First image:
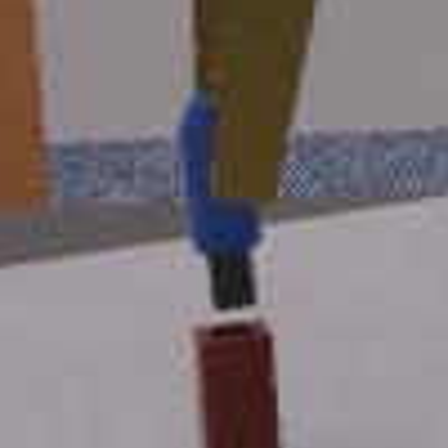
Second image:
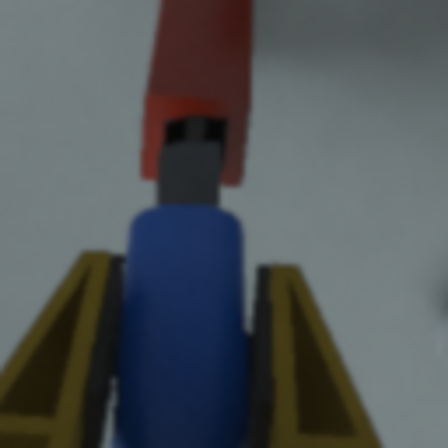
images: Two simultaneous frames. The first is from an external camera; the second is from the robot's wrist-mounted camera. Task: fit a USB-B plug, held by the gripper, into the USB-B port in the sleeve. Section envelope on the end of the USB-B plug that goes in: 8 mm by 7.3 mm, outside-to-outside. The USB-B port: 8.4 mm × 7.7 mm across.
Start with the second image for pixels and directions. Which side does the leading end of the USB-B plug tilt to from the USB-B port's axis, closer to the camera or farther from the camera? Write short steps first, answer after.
Leading end at (187, 164)
30 mm back along its center line: (181, 388)
If it were straight, that would be at (166, 377)
The difference has a component of 10.3 px farther from the camera
At about 6.92 px/mm, that's 10.3 / 6.92 = 1.5 mm
Its tail end leans asin(1.5 / 30) = 3° that way, so its leading end points closer to the camera
Answer: Closer

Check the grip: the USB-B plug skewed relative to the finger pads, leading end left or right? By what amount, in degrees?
Left, 3 deg

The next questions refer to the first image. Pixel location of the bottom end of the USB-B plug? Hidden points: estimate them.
(233, 303)

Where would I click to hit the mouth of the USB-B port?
(231, 331)

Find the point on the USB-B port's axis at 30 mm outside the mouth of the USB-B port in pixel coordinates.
(220, 179)

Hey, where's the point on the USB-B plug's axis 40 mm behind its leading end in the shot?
(210, 104)

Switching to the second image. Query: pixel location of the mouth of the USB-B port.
(194, 142)

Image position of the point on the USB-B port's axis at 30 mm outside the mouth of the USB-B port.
(176, 339)

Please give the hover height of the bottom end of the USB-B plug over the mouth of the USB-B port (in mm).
5.2 mm

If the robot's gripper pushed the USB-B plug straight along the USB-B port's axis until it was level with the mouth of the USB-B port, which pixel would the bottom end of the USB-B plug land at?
(190, 136)

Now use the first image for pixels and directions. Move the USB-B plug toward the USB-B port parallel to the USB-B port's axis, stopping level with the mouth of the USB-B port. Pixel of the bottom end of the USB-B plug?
(235, 330)
